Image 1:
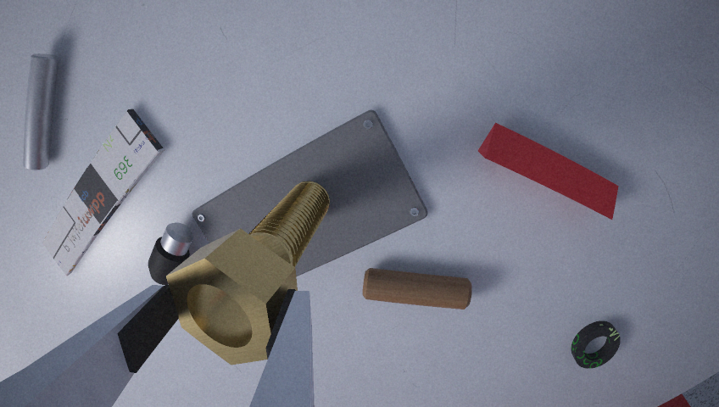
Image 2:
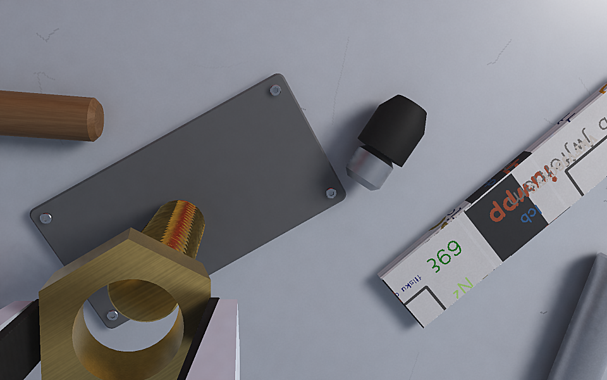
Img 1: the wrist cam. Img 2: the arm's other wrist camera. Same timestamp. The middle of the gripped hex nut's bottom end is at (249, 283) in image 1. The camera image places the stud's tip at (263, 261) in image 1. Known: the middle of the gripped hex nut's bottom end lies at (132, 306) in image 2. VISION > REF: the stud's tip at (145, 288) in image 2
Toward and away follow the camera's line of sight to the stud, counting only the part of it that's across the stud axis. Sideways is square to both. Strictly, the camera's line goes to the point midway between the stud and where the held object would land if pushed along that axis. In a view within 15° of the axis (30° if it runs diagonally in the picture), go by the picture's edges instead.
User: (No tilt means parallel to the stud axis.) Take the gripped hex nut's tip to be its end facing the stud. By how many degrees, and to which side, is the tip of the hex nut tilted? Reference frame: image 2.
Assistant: 6° to the left

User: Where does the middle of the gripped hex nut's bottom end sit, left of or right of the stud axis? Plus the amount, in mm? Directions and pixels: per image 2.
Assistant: left, 0.5 mm

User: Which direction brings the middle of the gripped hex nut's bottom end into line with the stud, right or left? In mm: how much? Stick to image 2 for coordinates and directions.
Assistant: right, 0.5 mm

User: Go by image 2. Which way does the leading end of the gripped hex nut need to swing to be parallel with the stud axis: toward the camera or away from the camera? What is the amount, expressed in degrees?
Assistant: toward, 11 degrees

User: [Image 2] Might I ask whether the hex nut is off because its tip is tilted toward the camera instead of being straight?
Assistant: No
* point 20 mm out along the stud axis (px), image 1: (241, 291)
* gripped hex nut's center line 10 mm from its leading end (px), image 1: (231, 302)
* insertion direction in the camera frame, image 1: [0.11, -0.30, 0.95]
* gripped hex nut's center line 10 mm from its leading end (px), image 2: (130, 320)
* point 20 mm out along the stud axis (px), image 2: (126, 322)
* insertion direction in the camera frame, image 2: [-0.11, -0.18, 0.98]
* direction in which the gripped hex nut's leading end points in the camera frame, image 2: [-0.29, -0.06, 0.95]
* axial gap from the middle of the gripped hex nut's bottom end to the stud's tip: 13.6 mm
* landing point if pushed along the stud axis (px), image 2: (144, 285)
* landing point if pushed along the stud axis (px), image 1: (264, 263)
